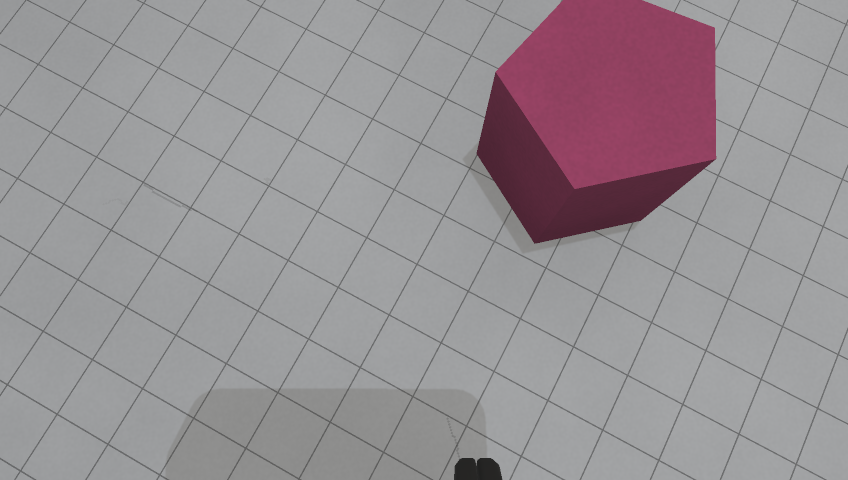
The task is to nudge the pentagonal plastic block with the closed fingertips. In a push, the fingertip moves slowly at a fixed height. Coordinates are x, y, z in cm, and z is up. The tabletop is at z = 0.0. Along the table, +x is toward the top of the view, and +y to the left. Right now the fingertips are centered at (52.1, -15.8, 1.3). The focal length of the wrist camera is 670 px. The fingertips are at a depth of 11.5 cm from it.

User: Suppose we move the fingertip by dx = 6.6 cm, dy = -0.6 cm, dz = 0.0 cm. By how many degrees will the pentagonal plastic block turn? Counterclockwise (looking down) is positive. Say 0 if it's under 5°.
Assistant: -24

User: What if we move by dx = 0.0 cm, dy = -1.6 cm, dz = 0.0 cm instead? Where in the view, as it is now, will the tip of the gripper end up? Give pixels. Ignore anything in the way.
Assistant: (569, 469)

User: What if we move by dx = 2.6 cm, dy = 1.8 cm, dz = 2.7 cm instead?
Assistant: (361, 291)
